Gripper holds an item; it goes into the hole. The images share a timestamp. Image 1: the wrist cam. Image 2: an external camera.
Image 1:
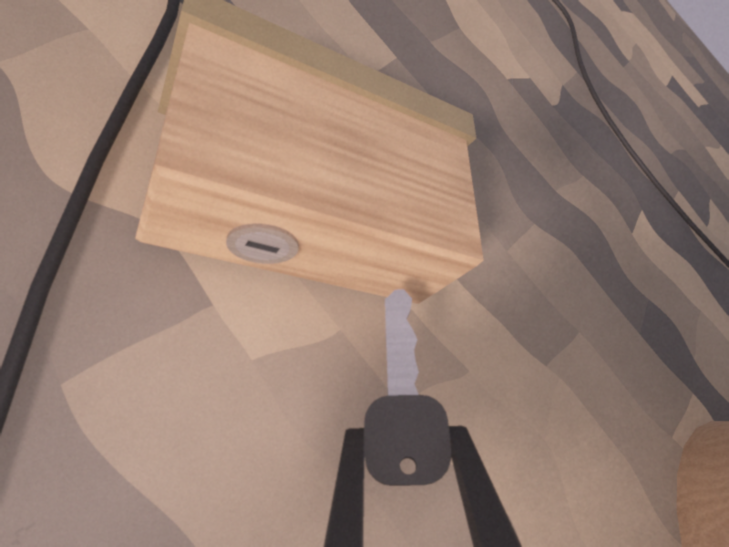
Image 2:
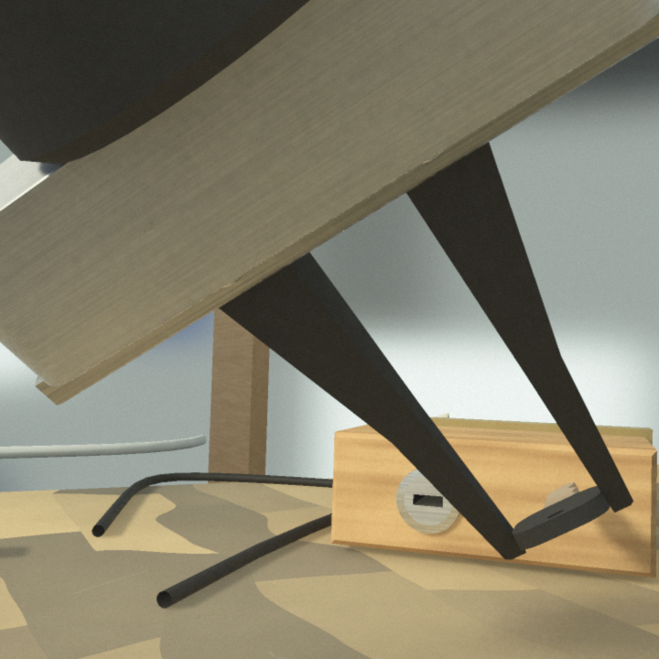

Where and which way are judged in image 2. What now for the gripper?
Roll the item 30° clockwise, as seen from its rear end. Shift the item 39 mm left and 6 mm down in the image. Then slide it straight in.
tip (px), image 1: (399, 291)
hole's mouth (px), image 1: (262, 246)
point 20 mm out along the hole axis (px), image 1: (255, 314)
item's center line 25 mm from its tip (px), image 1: (403, 376)
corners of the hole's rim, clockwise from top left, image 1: (248, 240), (280, 248), (276, 253), (244, 245)
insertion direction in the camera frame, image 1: [-0.02, -0.88, 0.47]
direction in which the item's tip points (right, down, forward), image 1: [-0.02, -0.88, 0.47]
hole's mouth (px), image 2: (427, 500)
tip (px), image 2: (565, 490)
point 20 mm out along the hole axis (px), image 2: (413, 512)
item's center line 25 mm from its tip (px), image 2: (562, 505)
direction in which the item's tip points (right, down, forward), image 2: [0.32, 0.06, 0.95]
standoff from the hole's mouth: 8 mm
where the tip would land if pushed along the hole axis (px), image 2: (566, 486)
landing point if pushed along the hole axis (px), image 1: (398, 267)
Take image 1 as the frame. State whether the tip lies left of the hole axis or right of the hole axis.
right
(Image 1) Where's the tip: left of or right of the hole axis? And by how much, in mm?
right, 39 mm
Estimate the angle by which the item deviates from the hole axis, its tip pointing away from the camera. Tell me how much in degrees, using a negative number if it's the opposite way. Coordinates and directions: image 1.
0
